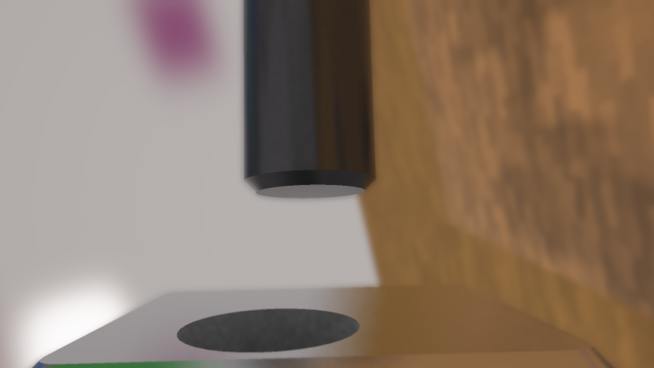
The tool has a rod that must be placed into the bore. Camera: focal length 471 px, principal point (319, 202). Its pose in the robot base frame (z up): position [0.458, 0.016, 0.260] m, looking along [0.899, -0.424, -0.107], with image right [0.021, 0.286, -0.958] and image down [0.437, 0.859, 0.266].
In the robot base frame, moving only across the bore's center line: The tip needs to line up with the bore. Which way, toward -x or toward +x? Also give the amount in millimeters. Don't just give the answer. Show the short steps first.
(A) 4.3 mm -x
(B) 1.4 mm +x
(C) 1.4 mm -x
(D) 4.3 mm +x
Move to the right ≈ -4.0 mm, along [0.07, 0.24, -0.97]
Move further from the camera ≈ -4.4 mm, along [0.91, -0.42, -0.04]
x: -4.0 × 0.07 + -4.4 × 0.91 = -4.3 mm
So: A
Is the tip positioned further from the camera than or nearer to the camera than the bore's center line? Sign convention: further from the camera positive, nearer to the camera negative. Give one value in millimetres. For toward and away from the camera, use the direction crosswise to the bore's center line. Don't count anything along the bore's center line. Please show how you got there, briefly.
Tip at (310, 192), bore at (270, 326)
Gap along the axis ≈ 11.8 mm
Pushed straight in, it lands at (313, 314)
Its miss has a component of 10.6 px further from the camera
Scale that way ≈ 2.41 px/mm
Offset = 10.6 / 2.41 = 4.4 mm
So: 4.4
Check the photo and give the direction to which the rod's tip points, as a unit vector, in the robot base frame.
[0.34, 0.91, 0.25]
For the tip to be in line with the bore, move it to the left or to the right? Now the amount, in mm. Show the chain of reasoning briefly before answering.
Tip at (310, 192), bore at (270, 326)
Gap along the axis ≈ 11.8 mm
Pushed straight in, it lands at (313, 314)
Its miss has a component of 43.3 px to the right
Scale that way ≈ 10.91 px/mm
Offset = 43.3 / 10.91 = 4.0 mm
So: 4.0 mm left
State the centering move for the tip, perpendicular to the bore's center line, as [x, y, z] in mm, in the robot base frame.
[-4.3, 0.9, 4.0]
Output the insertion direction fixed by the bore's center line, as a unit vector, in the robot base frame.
[0.41, 0.88, 0.25]
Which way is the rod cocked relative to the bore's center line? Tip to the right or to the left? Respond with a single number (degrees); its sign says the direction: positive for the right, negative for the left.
0
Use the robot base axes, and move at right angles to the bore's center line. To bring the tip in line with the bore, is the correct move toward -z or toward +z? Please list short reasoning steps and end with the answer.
Move to the right ≈ -4.0 mm, along [0.07, 0.24, -0.97]
Move further from the camera ≈ -4.4 mm, along [0.91, -0.42, -0.04]
z: -4.0 × -0.97 + -4.4 × -0.04 = 4.1 mm
So: +z
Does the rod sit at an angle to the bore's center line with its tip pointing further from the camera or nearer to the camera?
Nearer
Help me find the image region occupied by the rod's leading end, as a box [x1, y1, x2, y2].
[255, 184, 365, 198]
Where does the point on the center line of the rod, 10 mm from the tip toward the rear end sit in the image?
(308, 93)
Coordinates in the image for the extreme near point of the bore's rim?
(265, 352)
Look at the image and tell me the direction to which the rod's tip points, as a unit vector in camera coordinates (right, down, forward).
[0.02, 0.99, -0.11]
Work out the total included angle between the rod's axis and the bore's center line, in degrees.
5
